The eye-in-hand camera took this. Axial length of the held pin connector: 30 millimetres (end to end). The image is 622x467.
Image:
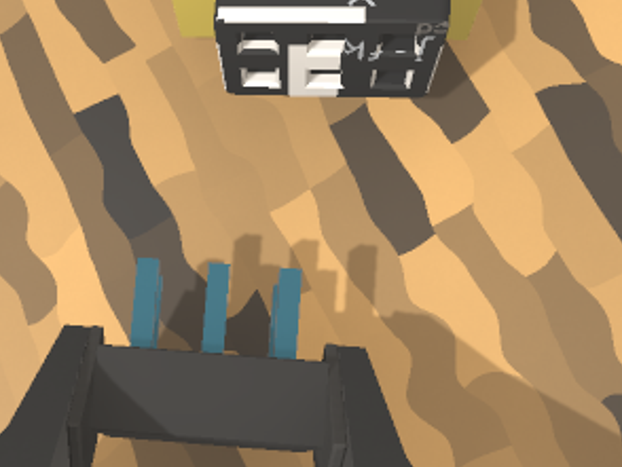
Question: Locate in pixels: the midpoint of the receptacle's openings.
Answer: x=326, y=62

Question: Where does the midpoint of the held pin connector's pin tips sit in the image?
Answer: x=218, y=274

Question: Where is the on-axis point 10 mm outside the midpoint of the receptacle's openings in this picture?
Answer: x=322, y=115

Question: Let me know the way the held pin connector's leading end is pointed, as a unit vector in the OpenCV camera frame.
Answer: [0.08, -0.99, 0.11]

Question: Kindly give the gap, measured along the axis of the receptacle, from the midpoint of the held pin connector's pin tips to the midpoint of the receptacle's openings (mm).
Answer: 40 mm

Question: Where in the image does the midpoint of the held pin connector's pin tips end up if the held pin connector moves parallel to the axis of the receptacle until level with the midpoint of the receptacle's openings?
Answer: x=237, y=62

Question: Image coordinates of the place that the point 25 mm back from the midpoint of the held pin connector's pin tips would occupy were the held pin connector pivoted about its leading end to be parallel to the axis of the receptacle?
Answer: x=206, y=414

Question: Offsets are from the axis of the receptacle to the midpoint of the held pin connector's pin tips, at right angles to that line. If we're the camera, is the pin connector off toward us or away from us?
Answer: away from us

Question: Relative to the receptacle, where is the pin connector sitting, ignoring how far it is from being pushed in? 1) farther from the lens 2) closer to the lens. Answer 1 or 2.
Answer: 1

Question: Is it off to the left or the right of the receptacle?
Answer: left

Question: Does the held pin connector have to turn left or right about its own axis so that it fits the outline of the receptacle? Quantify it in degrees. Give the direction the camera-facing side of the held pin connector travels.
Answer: left, 6°

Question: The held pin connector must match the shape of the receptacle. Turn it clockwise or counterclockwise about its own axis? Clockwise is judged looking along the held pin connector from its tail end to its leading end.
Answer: counterclockwise
